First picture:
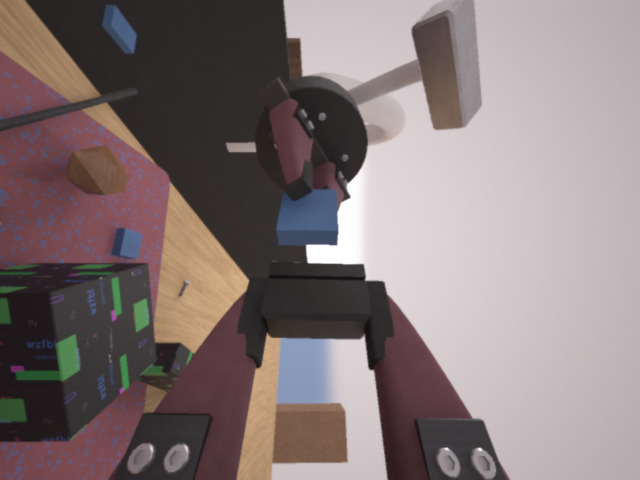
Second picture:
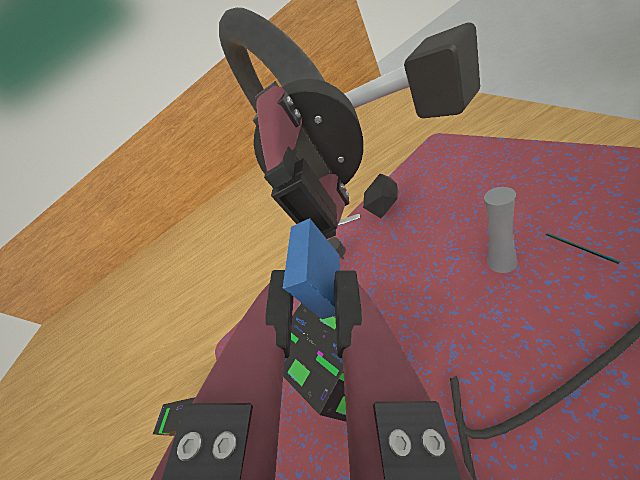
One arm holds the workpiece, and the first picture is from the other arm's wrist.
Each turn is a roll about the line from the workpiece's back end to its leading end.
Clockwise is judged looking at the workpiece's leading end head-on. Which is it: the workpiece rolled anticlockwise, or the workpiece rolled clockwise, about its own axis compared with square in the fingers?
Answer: clockwise
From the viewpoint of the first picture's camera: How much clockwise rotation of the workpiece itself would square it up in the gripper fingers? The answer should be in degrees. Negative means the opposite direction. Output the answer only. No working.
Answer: -31
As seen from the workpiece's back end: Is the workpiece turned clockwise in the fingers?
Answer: no
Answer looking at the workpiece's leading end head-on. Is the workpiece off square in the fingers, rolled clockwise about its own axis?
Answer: yes
